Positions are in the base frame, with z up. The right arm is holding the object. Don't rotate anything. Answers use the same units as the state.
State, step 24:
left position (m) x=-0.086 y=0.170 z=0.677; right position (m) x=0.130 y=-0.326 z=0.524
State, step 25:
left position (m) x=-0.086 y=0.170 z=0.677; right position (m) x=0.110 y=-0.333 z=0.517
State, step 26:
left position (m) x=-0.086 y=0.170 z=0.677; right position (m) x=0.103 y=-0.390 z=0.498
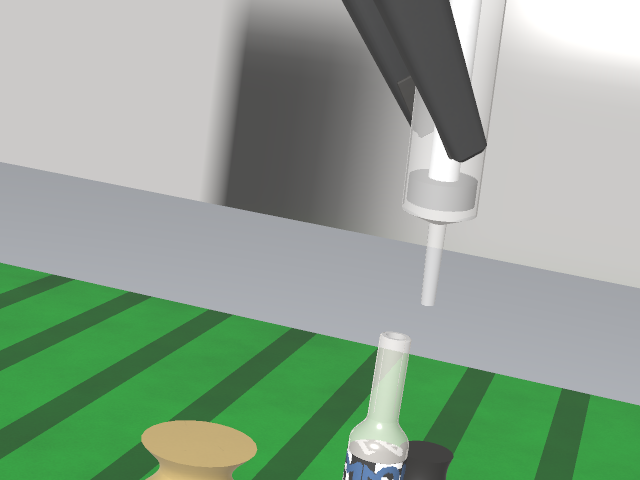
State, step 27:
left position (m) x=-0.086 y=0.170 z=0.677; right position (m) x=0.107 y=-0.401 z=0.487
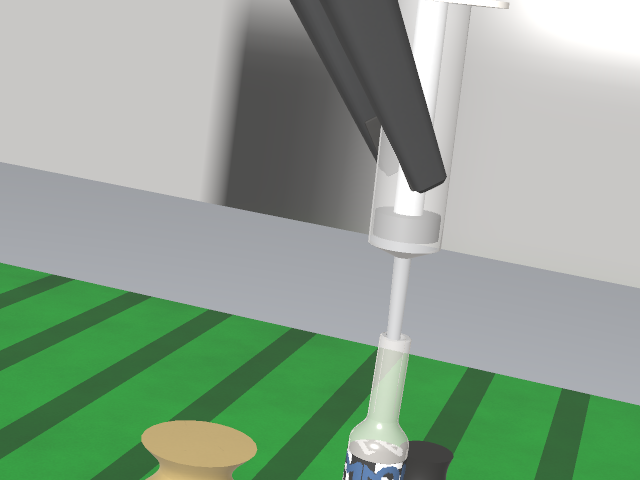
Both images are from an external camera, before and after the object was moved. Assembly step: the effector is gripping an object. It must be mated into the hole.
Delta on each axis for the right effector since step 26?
x=0.004 y=-0.011 z=-0.011
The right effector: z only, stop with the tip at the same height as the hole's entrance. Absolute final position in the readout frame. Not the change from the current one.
x=0.107 y=-0.401 z=0.487
